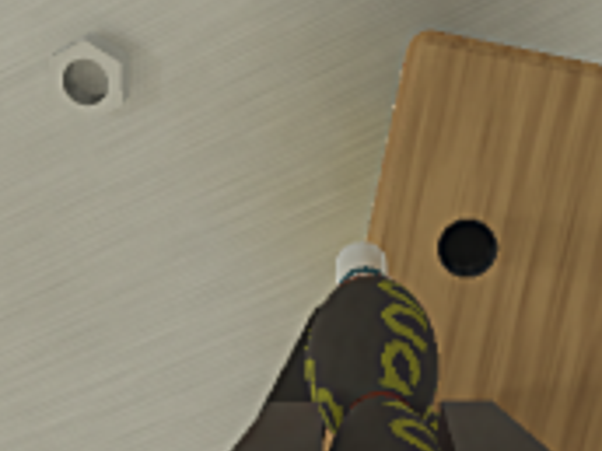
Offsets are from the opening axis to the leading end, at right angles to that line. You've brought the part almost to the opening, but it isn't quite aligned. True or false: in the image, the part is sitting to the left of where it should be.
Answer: True

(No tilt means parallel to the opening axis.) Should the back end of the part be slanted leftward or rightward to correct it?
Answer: It should be slanted leftward.

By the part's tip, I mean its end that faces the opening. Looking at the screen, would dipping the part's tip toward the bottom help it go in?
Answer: Yes
